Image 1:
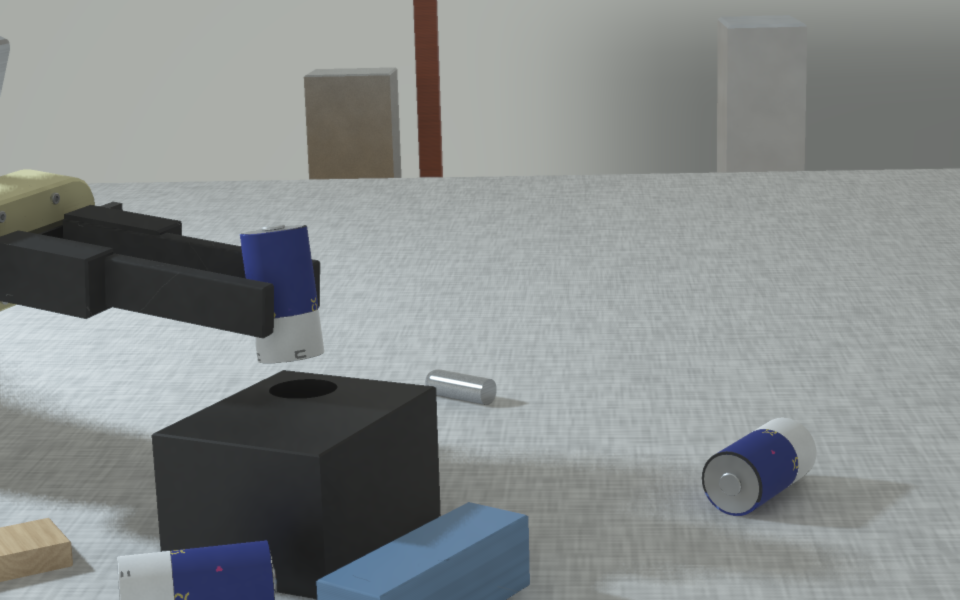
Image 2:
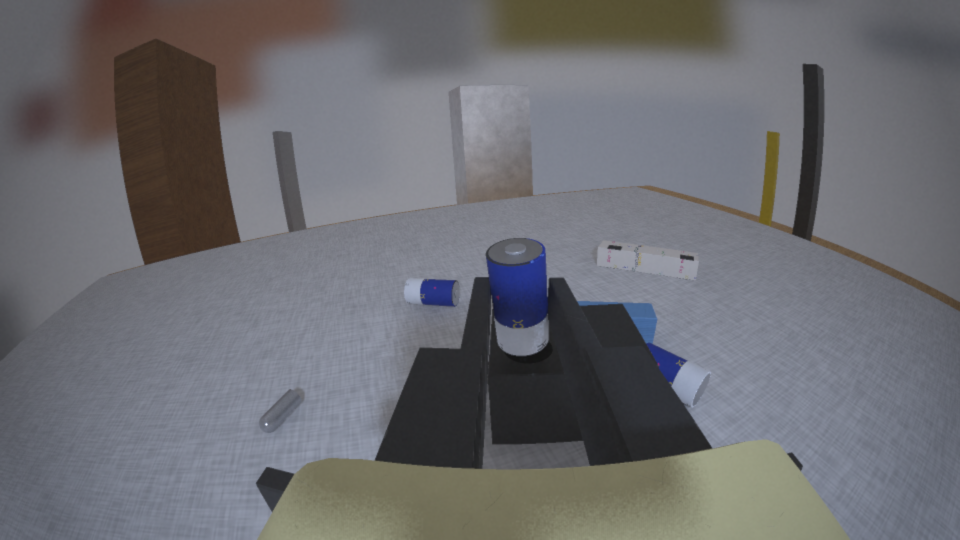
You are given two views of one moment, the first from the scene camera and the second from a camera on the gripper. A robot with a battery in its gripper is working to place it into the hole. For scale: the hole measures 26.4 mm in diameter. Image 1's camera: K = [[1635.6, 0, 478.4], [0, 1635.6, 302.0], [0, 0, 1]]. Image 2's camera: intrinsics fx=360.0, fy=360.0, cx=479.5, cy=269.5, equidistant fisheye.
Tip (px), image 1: (291, 357)
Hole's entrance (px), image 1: (303, 388)
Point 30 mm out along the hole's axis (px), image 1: (299, 313)
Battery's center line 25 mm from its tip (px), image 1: (282, 293)
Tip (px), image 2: (523, 338)
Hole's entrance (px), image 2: (528, 348)
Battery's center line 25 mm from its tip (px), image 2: (519, 298)
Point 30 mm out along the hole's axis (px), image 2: (528, 299)
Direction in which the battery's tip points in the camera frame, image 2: [0.13, 0.86, 0.50]
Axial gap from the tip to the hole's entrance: 11 mm
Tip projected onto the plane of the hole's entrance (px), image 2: (523, 356)
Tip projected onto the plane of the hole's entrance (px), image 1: (292, 384)
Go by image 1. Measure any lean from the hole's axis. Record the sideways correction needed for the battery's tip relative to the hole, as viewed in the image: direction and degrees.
Left, 5°
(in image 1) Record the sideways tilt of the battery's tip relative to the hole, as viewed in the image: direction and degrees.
Right, 5°
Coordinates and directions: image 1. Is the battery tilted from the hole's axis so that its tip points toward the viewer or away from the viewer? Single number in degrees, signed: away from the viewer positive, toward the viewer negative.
-7
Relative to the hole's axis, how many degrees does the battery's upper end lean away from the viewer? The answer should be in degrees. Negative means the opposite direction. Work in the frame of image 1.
7
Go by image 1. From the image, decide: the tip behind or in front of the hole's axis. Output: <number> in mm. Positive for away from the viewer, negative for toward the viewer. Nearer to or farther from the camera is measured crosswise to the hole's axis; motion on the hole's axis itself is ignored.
6
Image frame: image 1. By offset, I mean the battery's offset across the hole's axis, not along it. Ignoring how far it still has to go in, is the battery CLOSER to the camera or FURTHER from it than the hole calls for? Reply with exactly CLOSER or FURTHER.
FURTHER
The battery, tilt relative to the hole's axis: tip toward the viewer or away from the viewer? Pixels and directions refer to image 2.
Away
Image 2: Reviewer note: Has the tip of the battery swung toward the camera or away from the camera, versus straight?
The tip has swung 8° away from the camera.
